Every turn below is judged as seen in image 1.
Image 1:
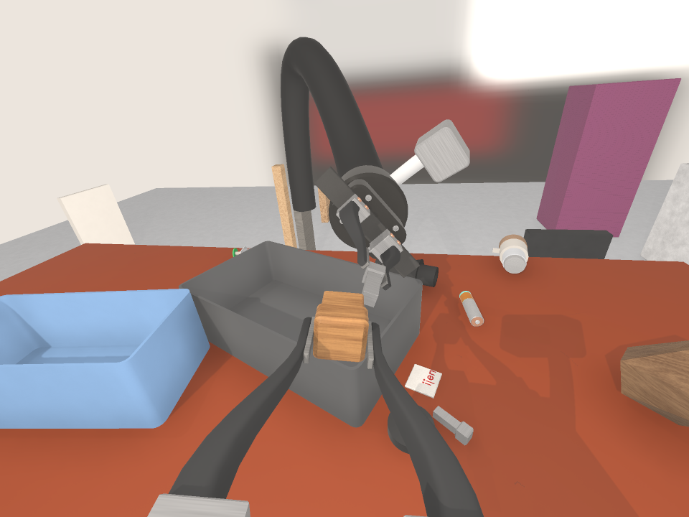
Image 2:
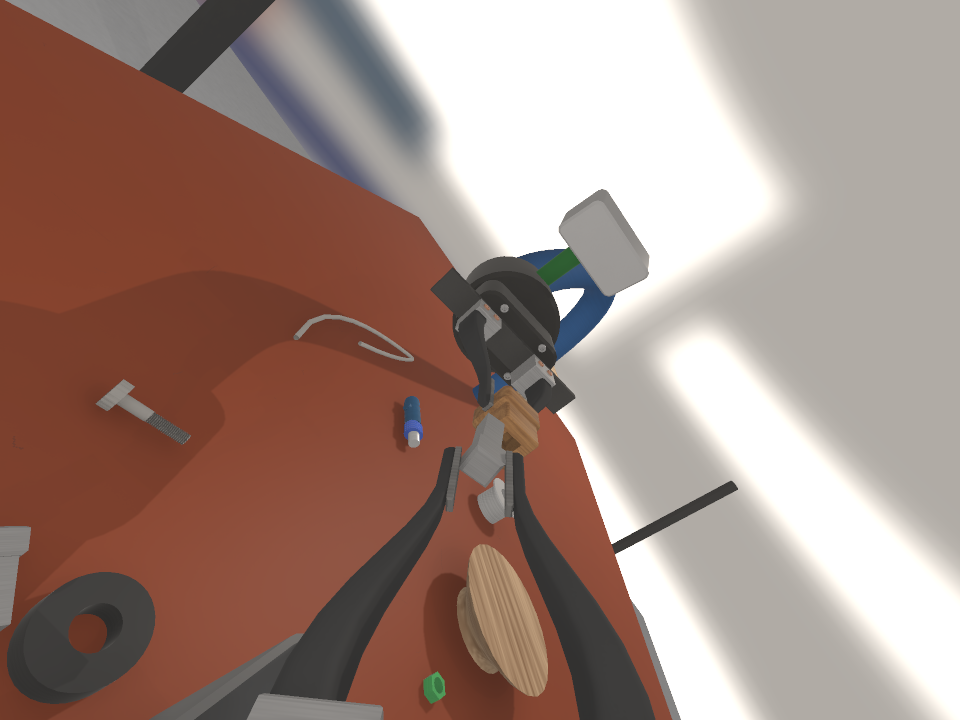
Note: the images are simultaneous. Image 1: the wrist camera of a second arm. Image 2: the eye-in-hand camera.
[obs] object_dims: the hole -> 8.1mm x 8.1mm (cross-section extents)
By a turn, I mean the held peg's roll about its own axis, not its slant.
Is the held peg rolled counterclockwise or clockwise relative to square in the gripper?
counterclockwise
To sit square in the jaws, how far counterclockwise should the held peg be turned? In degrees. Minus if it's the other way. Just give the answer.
-31.6
